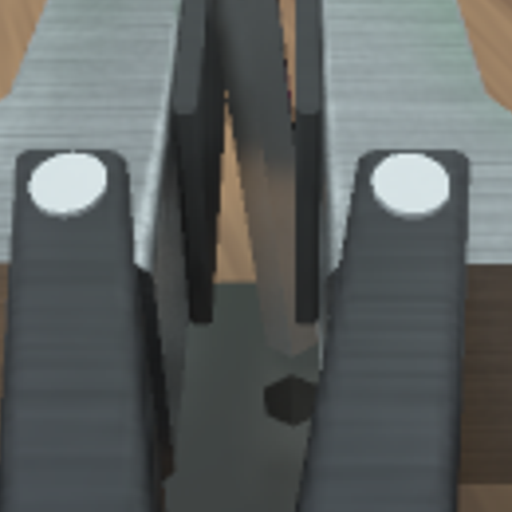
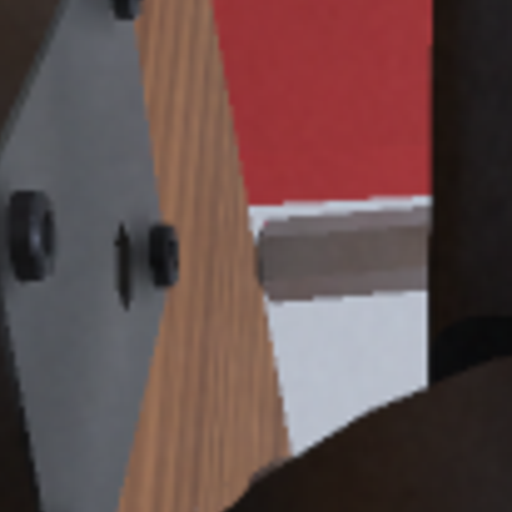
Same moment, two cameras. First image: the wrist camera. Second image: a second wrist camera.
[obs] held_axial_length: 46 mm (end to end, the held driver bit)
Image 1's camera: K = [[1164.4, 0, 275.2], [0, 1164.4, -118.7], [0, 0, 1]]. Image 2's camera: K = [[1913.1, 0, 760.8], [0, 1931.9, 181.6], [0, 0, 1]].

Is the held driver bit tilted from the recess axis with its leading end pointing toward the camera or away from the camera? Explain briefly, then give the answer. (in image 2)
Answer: If it were straight, the held driver bit would be seen about 84° from end-on
It's seen about 76° from end-on
Its tail end leans 84 - 76 = 8° toward the camera, so its leading end points away from the camera
Final answer: Away
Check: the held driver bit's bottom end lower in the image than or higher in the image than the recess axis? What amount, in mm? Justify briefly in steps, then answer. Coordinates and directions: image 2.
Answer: Leading end at (264, 261), recess at (124, 267)
Gap along the axis ≈ 9.8 mm
Pushed straight in, it lands at (124, 270)
Its miss has a component of 3.0 px down in the image
Scale that way ≈ 14.13 px/mm
Offset = 3.0 / 14.13 = 0.2 mm
Final answer: Lower, 0.2 mm
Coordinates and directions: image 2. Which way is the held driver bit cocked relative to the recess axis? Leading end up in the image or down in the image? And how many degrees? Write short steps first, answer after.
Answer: Leading end at (264, 261)
10 mm back along its center line: (402, 250)
If it were straight, that would be at (404, 252)
The difference has a component of 2.7 px up in the image
At about 13.91 px/mm, that's 2.7 / 13.91 = 0.2 mm
Its tail end leans asin(0.2 / 10) = 1° that way, so its leading end points down in the image
Final answer: Down, 1°
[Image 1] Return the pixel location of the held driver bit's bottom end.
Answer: (292, 333)
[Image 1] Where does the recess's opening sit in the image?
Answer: (292, 400)
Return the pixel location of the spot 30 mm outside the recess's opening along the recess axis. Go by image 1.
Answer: (289, 172)
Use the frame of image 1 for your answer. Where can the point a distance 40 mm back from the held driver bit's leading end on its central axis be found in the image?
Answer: (249, 26)
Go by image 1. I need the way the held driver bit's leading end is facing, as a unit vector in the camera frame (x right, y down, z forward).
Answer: [0.10, 0.84, 0.53]
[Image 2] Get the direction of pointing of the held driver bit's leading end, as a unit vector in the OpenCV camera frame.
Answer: [-1.00, 0.08, 0.00]
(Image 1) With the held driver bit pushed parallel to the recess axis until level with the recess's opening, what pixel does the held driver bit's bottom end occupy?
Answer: (293, 402)
